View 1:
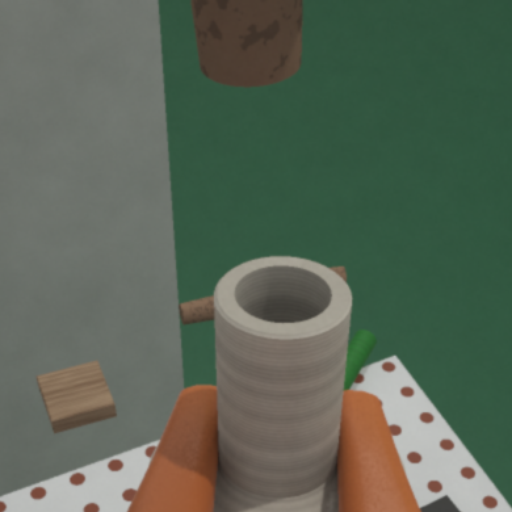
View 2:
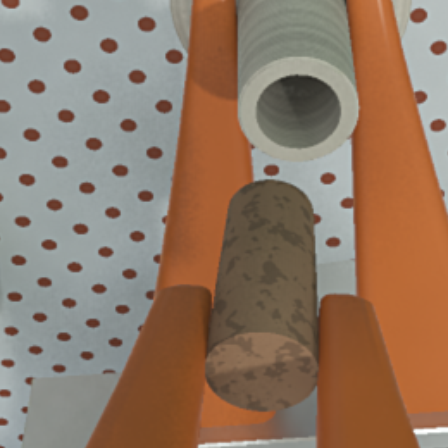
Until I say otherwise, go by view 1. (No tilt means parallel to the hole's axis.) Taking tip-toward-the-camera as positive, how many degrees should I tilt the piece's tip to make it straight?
2 degrees
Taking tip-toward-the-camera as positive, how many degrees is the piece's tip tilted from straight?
-2 degrees
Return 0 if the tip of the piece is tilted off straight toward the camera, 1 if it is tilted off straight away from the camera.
1
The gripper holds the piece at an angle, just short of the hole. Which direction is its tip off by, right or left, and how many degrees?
Right, 3 degrees
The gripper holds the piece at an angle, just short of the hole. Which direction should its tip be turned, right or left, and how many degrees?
Left, 3 degrees
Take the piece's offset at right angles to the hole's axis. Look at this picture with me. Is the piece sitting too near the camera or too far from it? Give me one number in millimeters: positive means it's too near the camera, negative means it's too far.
-2.7 mm
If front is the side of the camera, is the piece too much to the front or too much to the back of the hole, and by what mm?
Too much to the back, 2.7 mm.
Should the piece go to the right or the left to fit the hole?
It should go to the right.
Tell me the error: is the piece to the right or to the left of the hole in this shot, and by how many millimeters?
To the left, 4.0 millimeters
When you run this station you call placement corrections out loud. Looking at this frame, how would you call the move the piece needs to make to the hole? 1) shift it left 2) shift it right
2
